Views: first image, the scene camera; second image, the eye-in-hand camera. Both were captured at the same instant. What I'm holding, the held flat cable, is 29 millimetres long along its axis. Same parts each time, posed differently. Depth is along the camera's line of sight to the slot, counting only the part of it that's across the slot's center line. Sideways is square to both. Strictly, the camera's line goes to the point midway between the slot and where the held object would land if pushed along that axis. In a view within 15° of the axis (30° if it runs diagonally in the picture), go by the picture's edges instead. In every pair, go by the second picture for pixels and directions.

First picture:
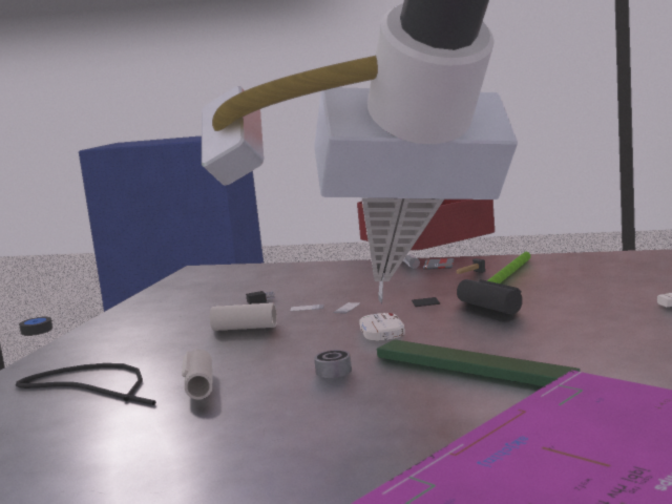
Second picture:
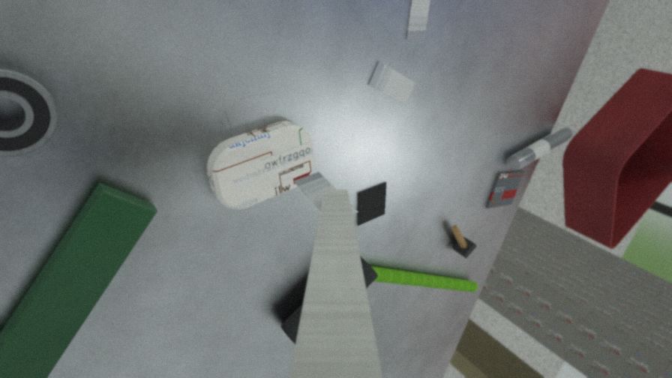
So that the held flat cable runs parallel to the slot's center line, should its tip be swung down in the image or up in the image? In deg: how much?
down, 7°

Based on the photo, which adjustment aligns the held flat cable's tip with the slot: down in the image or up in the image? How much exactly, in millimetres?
down, 1.5 mm

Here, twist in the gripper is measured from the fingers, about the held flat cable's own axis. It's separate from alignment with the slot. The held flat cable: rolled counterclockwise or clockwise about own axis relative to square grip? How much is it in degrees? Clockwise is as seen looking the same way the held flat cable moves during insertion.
0°

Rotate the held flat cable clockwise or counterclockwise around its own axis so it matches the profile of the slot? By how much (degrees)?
clockwise, 1°
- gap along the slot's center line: 12.8 mm

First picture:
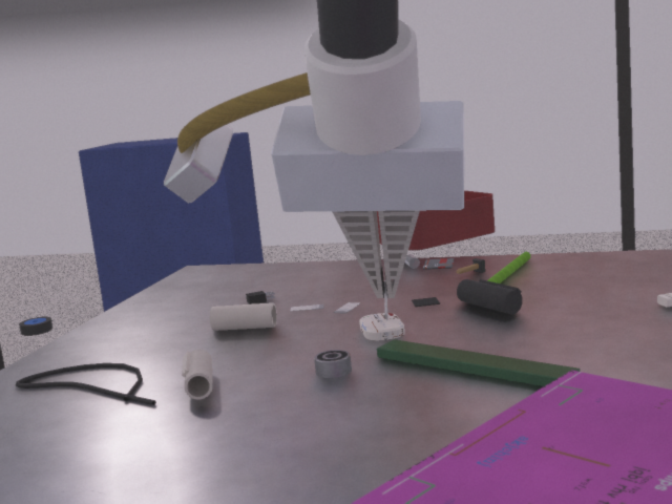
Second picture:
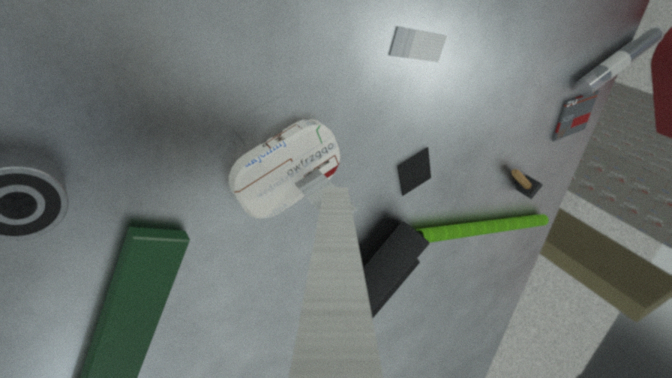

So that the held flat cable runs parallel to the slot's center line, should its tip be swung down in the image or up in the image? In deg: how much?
down, 1°

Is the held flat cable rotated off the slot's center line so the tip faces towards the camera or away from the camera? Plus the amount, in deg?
towards, 3°

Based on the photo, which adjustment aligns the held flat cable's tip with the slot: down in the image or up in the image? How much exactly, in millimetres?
up, 5.3 mm

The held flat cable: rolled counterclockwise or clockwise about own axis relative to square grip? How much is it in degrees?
counterclockwise, 14°

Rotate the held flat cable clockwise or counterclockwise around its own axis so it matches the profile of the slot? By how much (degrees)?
counterclockwise, 3°
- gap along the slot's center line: 0.2 mm

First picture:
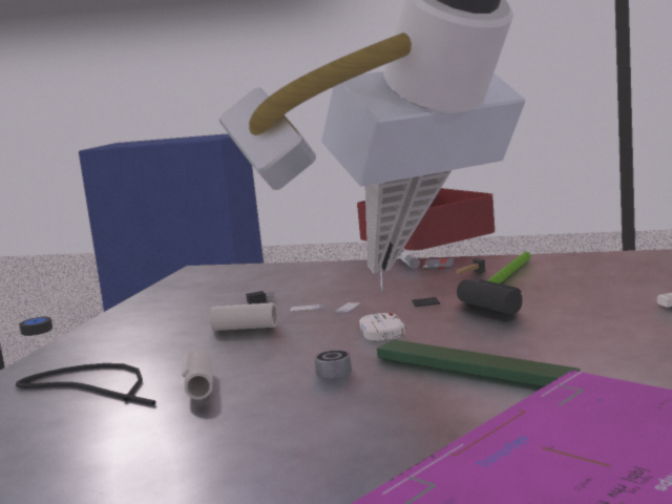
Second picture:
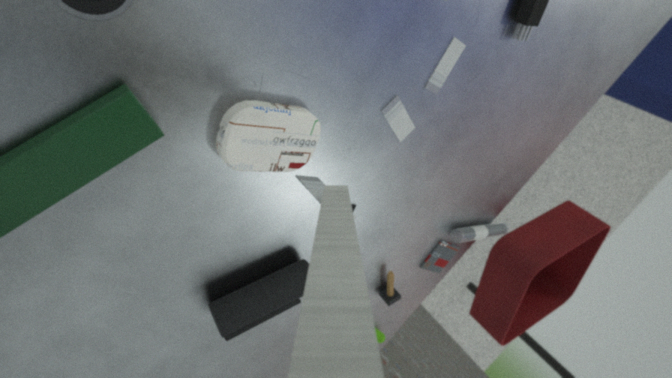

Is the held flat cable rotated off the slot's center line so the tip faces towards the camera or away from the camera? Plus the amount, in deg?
0°

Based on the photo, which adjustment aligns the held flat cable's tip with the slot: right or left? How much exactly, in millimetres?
right, 2.2 mm

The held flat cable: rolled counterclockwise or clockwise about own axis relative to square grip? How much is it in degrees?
clockwise, 28°

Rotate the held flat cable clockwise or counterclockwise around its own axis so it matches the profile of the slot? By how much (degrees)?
counterclockwise, 4°
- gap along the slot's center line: 21.1 mm

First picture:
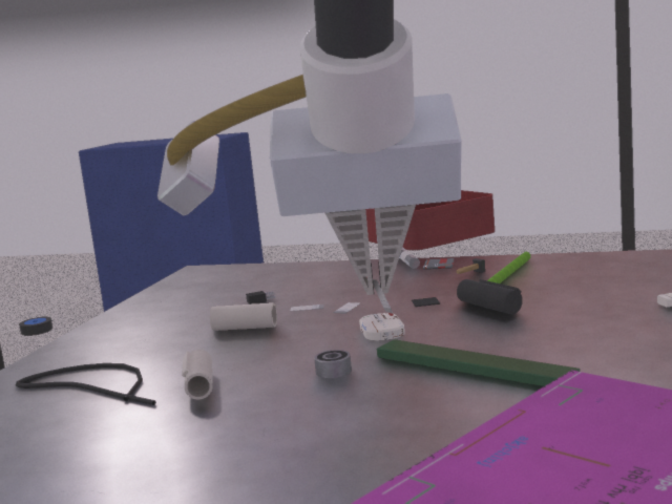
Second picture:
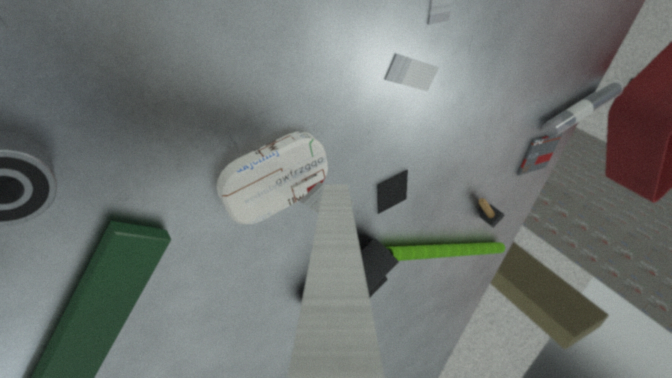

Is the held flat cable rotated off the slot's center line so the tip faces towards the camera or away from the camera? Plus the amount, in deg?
away, 18°

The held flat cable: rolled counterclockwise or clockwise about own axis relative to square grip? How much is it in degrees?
counterclockwise, 26°

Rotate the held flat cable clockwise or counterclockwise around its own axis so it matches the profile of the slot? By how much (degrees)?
clockwise, 17°
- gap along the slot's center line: 3.5 mm
